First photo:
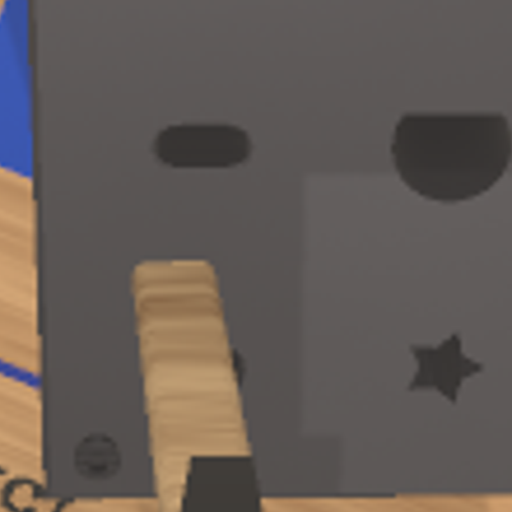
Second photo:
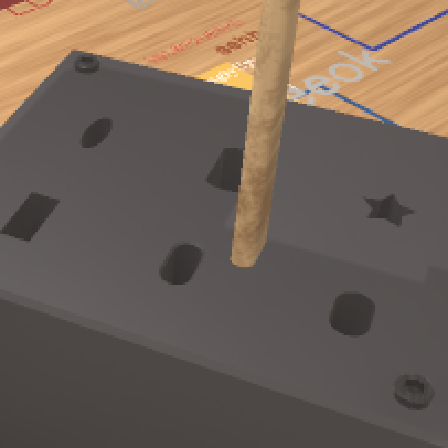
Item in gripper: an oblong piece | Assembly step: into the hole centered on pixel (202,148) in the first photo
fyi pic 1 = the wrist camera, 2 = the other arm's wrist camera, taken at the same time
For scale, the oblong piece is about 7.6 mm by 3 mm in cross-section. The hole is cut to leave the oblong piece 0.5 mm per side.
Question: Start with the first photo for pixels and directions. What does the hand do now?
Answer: Swing the oblong piece's tail end 4° left, pivoting on its tip. Move the oblong piece 0.3 cm right and 0.9 cm to the near side. Then slide it straight in.
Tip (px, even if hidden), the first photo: (173, 274)
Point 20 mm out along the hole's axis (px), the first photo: (203, 240)
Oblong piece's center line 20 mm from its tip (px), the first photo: (189, 376)
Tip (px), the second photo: (248, 252)
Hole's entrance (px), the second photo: (182, 262)
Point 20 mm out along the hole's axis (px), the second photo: (192, 142)
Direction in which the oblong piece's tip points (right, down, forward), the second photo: [-0.02, 0.83, 0.55]
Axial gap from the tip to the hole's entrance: 0.7 cm
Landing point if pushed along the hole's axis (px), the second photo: (242, 295)
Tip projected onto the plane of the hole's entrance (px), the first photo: (173, 239)

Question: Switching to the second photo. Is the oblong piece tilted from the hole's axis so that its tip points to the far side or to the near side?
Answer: Near side
